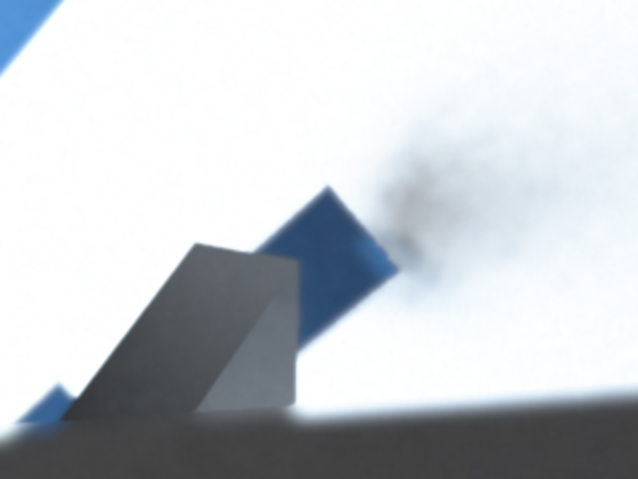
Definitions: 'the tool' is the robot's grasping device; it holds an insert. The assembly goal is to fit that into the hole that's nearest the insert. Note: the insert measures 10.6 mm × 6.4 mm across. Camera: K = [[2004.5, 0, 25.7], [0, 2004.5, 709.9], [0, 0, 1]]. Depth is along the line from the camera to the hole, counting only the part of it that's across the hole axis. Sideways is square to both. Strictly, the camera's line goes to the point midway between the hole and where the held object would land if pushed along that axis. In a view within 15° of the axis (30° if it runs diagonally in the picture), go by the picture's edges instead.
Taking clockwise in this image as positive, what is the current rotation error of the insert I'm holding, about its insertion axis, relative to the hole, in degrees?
-41°
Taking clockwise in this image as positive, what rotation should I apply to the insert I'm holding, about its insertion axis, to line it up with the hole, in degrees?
+41°
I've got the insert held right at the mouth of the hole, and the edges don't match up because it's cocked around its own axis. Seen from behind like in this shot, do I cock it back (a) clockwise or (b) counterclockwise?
a
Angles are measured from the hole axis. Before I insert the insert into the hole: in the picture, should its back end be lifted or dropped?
Lifted
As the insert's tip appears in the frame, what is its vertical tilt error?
Tip tilted up
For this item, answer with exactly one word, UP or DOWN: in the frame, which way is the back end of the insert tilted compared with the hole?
DOWN
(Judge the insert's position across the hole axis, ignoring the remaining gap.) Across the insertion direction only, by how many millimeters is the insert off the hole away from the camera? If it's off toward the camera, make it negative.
-0.7 mm
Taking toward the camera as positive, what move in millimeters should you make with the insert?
-0.7 mm
